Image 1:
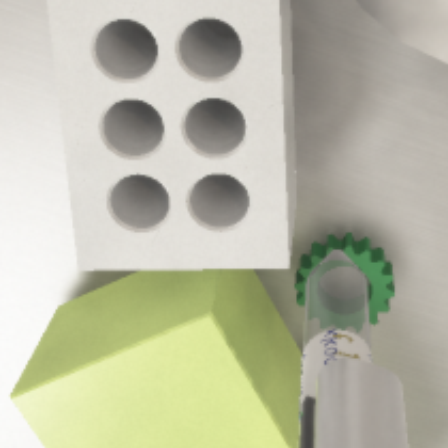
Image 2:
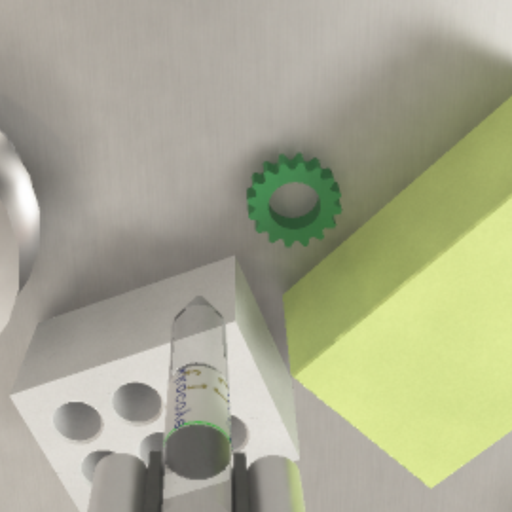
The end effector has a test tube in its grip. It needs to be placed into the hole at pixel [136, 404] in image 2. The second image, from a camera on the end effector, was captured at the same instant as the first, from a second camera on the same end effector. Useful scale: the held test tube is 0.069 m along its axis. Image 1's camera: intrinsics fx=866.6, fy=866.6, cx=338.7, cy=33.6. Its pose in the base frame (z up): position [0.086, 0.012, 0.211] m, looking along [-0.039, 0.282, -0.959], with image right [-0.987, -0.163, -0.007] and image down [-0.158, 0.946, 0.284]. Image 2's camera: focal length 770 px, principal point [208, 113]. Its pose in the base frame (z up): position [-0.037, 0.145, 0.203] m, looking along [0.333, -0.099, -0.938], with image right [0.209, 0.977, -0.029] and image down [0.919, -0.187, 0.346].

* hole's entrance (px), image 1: [214, 127]
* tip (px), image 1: [336, 255]
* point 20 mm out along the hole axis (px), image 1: [200, 166]
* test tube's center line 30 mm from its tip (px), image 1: [336, 342]
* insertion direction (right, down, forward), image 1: [0.01, -0.28, 0.96]
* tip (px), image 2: [199, 301]
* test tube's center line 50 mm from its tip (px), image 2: [197, 445]
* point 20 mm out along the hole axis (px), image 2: [126, 460]
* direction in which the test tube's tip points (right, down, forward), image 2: [0.00, -0.32, 0.95]
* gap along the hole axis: 3.5 mm
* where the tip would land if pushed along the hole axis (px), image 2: [200, 293]
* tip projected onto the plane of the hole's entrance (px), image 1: [336, 247]

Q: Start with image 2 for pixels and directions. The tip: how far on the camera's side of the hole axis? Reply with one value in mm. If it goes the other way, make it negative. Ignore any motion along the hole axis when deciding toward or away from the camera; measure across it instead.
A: 37.8

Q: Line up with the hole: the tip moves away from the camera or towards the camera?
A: away

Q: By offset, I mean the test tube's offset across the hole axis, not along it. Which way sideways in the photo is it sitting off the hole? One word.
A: right

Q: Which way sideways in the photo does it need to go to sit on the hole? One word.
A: left

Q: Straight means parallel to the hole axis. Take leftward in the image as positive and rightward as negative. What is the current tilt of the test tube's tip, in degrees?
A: 2°

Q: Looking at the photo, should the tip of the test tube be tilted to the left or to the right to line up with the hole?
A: To the right.

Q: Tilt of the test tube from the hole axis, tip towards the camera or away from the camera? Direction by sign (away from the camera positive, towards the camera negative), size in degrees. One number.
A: 2

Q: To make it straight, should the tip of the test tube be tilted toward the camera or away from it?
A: The tip should be tilted 2° toward the camera.

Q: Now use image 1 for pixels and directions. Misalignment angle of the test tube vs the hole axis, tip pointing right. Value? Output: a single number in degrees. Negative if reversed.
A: -1
